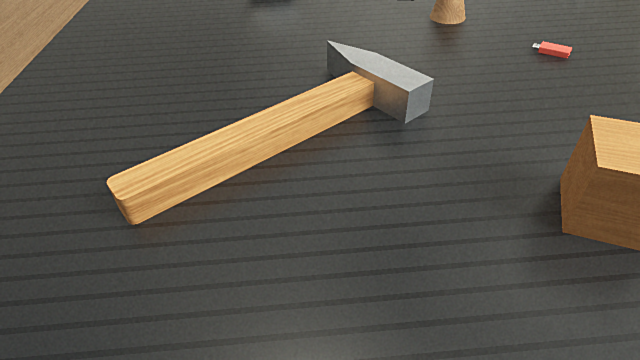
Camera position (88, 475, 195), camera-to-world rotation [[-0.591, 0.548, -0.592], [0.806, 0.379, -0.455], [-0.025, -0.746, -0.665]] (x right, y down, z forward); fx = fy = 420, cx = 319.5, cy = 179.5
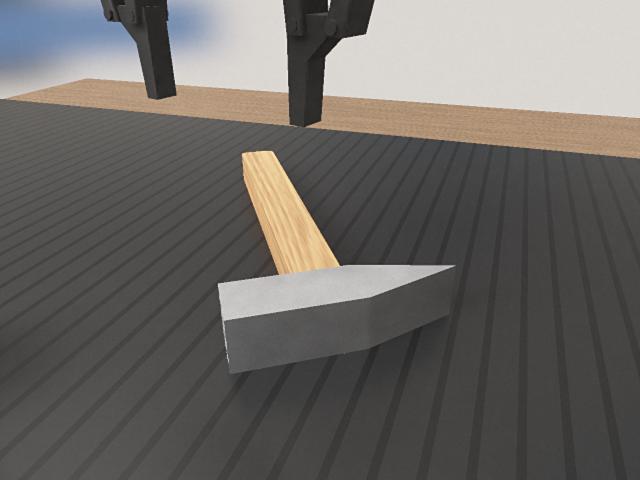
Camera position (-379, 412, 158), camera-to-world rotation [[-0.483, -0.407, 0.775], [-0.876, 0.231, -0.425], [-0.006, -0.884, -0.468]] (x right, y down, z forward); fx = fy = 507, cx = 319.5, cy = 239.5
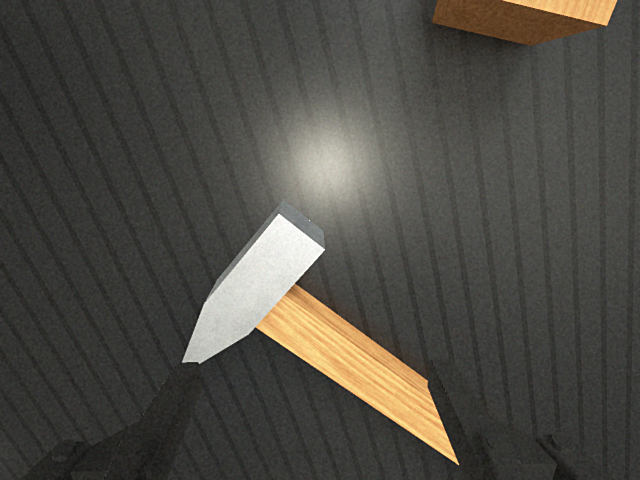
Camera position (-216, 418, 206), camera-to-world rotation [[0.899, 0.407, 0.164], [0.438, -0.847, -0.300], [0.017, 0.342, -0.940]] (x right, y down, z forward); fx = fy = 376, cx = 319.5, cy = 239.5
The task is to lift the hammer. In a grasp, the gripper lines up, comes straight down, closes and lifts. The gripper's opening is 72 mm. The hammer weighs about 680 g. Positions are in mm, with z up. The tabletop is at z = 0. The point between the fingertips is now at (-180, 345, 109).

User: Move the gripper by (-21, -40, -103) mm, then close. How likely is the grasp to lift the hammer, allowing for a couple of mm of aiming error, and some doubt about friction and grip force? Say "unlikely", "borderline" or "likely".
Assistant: borderline

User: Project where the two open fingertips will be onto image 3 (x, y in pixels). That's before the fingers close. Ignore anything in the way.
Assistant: (193, 296) and (314, 295)
